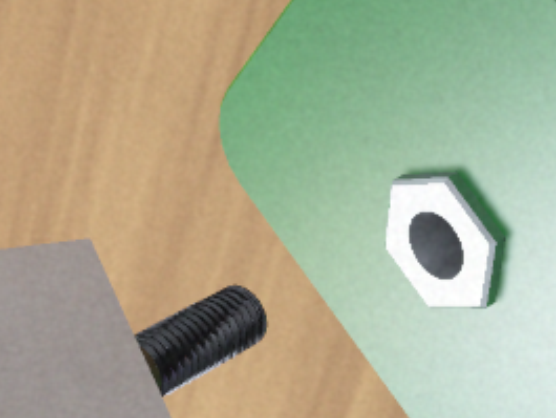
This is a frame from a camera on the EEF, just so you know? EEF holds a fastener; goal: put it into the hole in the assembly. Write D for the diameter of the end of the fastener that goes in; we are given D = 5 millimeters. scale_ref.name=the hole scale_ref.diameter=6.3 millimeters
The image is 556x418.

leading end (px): (243, 314)
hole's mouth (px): (435, 245)
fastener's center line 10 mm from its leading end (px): (155, 362)
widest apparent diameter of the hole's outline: 75 px
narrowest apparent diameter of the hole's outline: 48 px
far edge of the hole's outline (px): (414, 257)
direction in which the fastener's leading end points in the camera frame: [0.55, -0.37, 0.75]
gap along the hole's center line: 22.8 mm
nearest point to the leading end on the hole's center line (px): (237, 355)
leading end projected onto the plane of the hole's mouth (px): (444, 206)
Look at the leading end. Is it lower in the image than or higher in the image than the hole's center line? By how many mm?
2.5 mm higher
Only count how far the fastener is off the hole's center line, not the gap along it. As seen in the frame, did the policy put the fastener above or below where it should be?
Above
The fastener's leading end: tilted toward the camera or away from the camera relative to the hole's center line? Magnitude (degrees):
9° away
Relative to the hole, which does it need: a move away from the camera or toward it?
away
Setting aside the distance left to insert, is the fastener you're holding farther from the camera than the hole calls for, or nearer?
Nearer
